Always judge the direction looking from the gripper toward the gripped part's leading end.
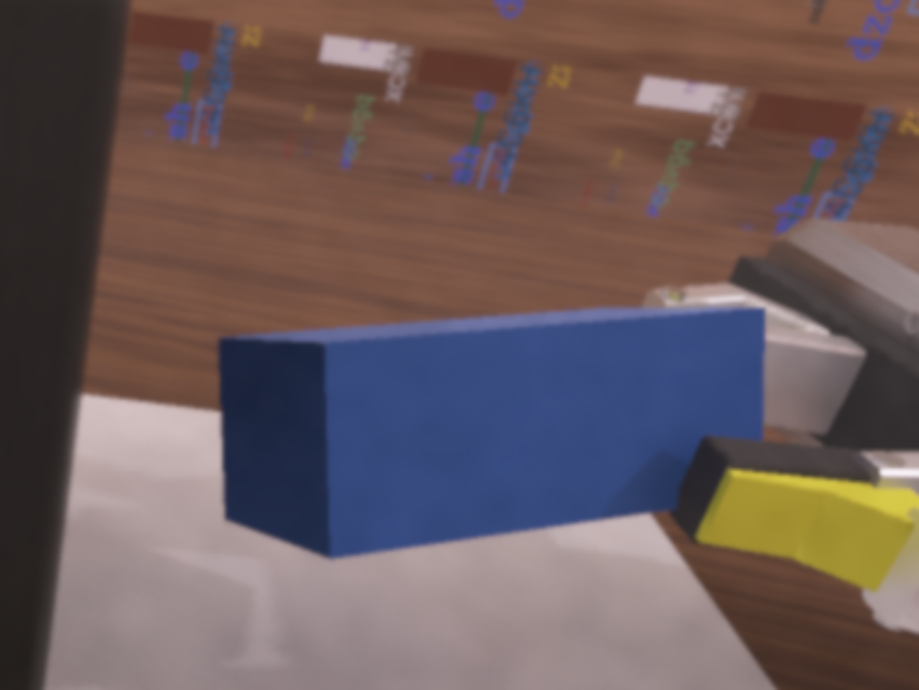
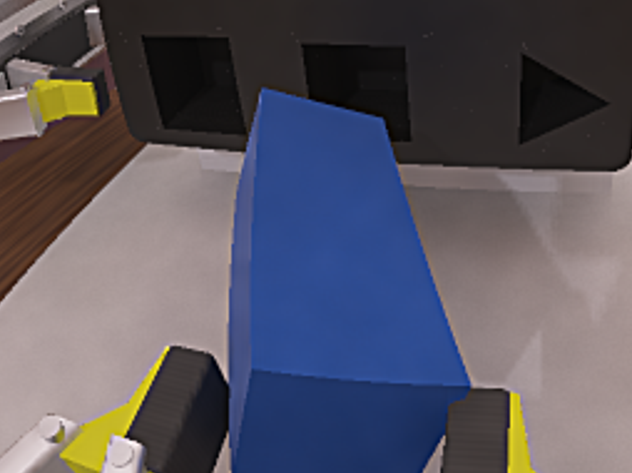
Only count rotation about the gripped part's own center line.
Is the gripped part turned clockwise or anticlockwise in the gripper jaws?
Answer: clockwise
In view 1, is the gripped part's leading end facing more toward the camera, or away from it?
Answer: toward
